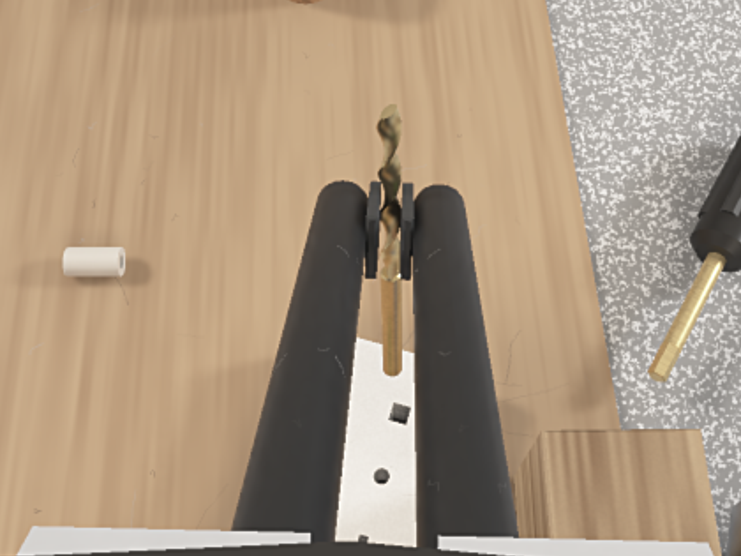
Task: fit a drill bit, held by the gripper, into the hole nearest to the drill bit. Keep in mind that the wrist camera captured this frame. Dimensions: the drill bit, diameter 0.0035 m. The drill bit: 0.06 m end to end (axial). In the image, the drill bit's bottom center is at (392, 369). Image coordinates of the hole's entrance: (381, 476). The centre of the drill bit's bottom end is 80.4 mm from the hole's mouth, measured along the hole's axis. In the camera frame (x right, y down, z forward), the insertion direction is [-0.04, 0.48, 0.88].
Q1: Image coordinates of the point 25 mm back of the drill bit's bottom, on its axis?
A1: (391, 279)
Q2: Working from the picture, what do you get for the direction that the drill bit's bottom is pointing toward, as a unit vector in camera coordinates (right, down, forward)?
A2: [-0.02, 0.71, 0.70]
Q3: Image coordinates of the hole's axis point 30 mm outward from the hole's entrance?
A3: (381, 448)
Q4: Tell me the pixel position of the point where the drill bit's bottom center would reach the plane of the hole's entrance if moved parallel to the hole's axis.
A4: (389, 466)
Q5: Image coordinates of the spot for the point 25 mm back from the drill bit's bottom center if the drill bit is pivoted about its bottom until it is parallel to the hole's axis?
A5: (393, 319)
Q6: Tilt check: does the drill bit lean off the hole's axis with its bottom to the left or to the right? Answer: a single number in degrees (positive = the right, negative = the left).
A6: 1
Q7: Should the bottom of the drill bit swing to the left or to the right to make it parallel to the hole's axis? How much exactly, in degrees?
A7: 1° left
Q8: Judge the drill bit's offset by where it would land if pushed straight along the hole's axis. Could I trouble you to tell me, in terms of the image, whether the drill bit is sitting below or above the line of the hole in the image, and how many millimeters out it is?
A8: Above, 2 mm
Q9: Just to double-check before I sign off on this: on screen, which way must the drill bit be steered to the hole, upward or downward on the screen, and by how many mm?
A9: Downward, 2 mm
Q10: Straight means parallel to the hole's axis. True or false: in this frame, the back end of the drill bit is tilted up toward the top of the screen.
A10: True
